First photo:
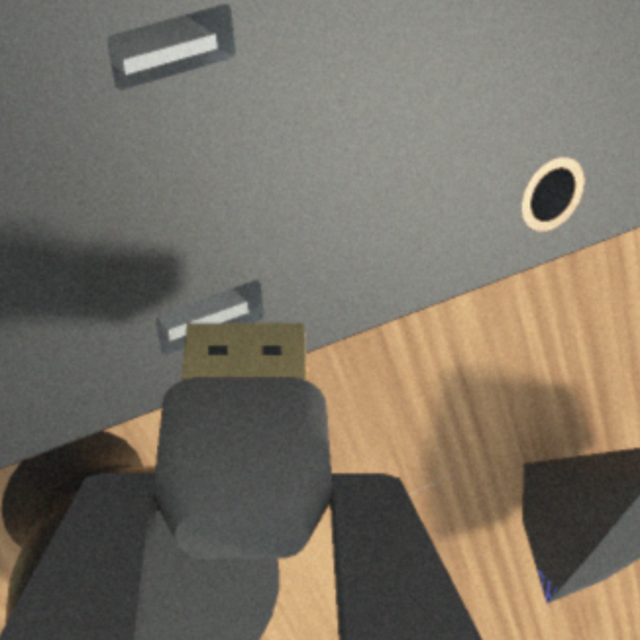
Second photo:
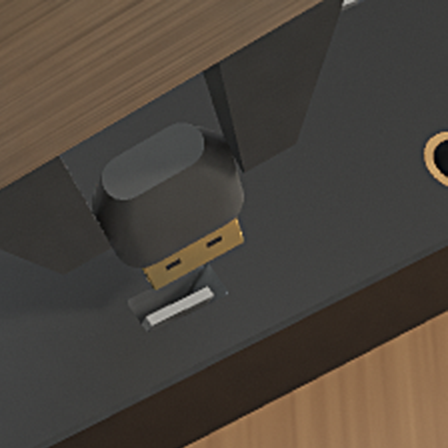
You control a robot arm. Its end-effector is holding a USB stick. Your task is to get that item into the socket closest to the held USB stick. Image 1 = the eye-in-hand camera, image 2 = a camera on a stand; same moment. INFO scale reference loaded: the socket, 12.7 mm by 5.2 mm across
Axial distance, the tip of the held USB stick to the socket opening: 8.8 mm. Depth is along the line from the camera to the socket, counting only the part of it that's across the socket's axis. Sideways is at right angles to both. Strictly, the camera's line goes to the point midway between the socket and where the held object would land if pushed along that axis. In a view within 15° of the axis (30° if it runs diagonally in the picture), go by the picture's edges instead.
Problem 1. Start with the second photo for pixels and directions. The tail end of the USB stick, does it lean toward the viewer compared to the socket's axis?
Yes

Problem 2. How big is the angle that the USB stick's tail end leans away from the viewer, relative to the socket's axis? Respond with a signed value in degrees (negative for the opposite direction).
-24

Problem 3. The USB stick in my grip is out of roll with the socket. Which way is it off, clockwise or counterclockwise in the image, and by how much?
Clockwise, by 6°.

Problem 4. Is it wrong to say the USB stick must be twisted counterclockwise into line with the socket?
No

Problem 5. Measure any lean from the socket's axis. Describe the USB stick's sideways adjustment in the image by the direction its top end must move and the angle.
Right, 15°
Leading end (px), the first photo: (245, 340)
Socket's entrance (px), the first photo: (211, 317)
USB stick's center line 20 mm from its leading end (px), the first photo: (243, 454)
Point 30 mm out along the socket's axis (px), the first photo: (354, 458)
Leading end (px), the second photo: (190, 251)
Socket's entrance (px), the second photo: (178, 297)
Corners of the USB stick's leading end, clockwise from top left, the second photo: (137, 261), (227, 211), (245, 241), (154, 291)
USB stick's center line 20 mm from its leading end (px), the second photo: (168, 197)
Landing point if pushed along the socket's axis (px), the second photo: (169, 287)
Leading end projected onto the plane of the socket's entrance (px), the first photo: (208, 304)

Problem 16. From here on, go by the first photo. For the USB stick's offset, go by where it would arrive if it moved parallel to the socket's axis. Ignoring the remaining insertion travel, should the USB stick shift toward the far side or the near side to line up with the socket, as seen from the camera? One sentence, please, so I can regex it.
It should shift toward the far side.

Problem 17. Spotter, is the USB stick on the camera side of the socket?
Yes
